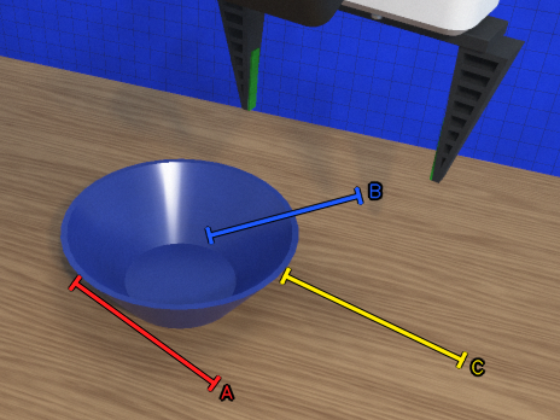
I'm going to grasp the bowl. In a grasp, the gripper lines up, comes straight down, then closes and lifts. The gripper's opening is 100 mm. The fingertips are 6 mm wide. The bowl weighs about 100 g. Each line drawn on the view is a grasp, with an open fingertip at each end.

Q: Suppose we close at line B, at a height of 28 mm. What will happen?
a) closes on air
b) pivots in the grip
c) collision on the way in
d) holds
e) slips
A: b
